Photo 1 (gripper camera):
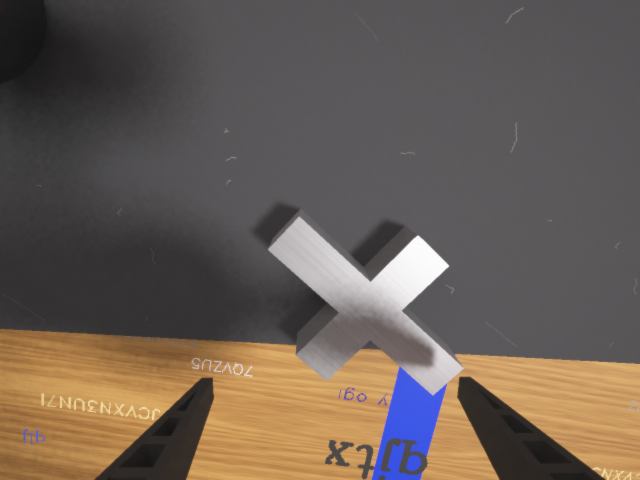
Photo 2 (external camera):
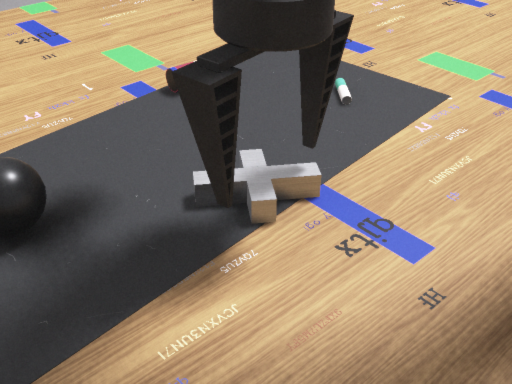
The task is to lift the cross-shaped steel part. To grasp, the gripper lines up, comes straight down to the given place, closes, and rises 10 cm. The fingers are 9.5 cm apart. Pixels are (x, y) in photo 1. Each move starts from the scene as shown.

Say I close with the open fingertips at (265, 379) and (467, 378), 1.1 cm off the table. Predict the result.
It slips out as the fingers close.

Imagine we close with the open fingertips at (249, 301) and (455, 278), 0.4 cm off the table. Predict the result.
It's held firmly, and lifts cleanly.

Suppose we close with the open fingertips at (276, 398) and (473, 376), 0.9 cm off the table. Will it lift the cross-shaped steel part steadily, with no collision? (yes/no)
no

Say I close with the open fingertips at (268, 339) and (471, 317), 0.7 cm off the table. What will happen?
It's held firmly, and lifts cleanly.

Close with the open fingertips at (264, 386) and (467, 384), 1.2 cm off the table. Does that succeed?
No

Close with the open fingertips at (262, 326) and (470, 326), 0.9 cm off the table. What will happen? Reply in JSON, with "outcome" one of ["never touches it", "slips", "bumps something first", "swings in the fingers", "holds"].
{"outcome": "holds"}

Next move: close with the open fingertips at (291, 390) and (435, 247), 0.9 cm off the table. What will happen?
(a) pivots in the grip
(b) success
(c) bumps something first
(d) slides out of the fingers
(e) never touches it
b

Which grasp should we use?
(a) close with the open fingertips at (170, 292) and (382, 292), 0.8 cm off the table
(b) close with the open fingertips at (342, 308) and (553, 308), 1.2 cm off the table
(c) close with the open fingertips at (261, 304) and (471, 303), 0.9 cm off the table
(c)

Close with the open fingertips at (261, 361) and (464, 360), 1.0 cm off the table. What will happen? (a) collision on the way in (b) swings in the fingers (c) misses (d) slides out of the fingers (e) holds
b

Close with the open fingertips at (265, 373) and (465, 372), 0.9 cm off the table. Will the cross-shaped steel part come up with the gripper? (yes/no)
no

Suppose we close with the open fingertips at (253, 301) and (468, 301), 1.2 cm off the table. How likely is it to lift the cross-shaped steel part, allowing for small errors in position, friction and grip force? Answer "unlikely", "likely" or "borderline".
likely
